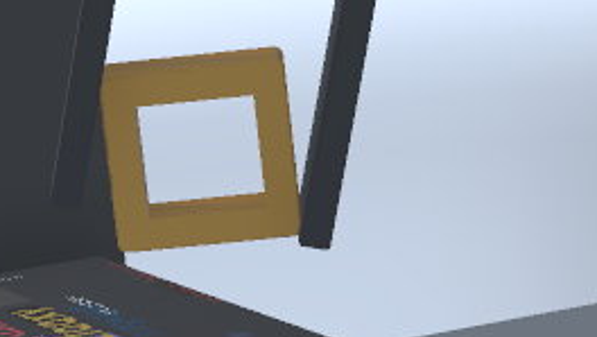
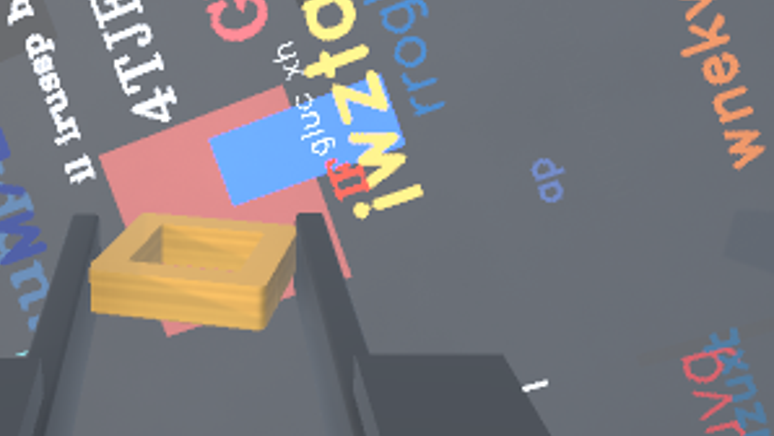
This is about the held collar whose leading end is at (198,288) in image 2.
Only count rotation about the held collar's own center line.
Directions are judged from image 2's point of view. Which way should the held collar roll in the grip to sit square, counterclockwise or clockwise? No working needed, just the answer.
Counterclockwise

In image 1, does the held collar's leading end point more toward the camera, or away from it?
Toward

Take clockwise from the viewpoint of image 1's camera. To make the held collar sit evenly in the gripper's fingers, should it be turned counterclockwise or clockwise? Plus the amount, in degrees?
16 degrees clockwise

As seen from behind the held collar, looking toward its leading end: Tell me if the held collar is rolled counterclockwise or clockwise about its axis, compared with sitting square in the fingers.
Clockwise

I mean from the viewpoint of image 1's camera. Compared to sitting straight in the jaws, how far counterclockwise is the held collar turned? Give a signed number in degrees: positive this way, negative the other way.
16
